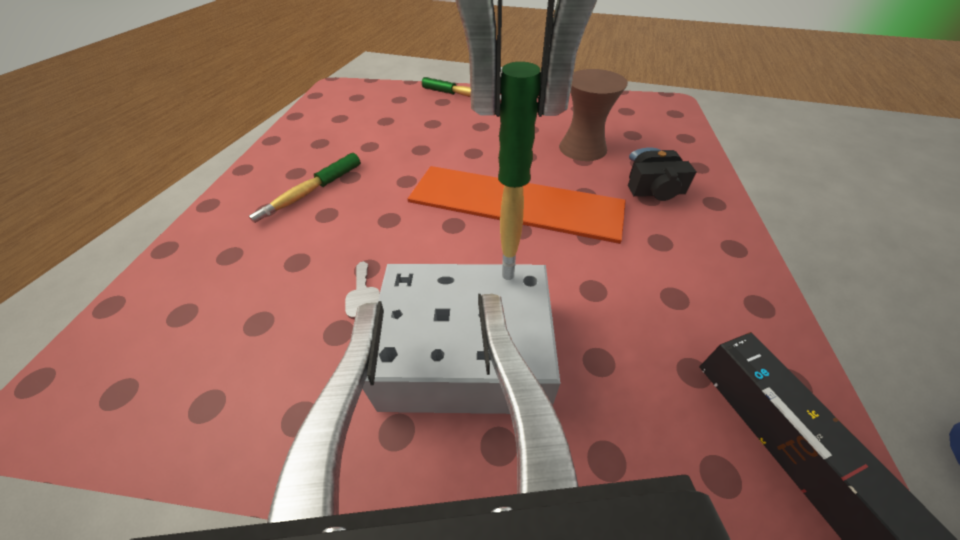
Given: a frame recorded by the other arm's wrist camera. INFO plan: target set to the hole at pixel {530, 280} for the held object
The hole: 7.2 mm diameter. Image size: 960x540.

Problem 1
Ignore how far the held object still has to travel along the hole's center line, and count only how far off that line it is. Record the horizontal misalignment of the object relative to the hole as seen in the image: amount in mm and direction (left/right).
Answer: 11 mm left
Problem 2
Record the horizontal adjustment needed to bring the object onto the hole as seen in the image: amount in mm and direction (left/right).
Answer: 11 mm right
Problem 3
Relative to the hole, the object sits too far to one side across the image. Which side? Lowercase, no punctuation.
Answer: left
